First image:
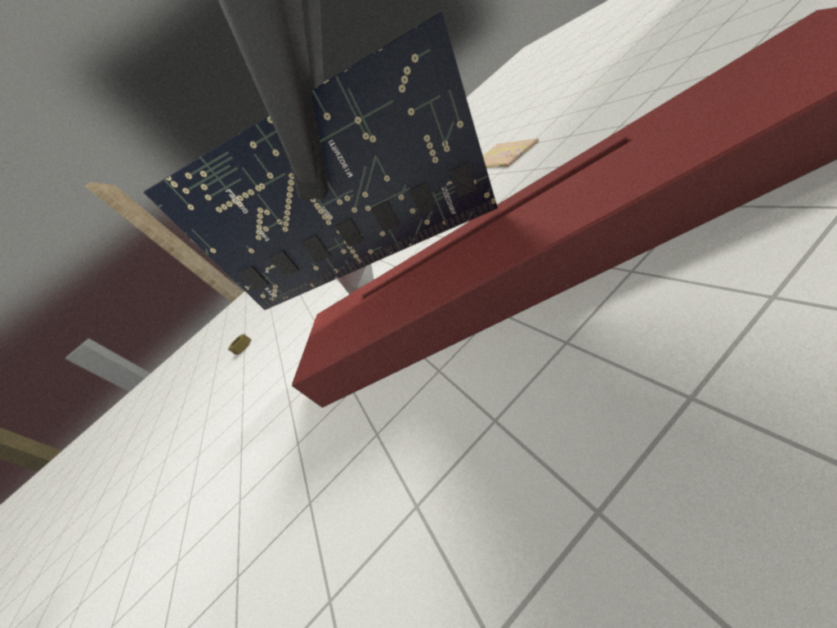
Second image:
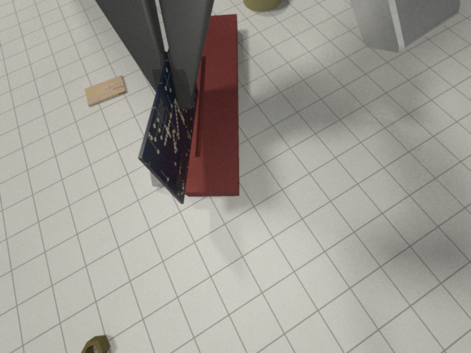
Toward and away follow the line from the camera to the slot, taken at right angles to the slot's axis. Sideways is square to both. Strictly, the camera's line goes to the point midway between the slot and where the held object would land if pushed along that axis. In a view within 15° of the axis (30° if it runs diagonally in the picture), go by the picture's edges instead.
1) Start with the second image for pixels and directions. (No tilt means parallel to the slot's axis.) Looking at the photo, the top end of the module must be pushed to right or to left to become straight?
left
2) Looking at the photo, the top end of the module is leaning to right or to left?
right
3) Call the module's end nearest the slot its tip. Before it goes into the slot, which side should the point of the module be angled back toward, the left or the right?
It should be angled back toward the right.
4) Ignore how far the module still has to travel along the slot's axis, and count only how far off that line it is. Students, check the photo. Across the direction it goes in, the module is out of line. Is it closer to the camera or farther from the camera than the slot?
Closer
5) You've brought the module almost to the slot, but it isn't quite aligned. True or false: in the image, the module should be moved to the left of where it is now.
False
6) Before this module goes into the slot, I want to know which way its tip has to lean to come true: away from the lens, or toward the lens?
Away from the lens
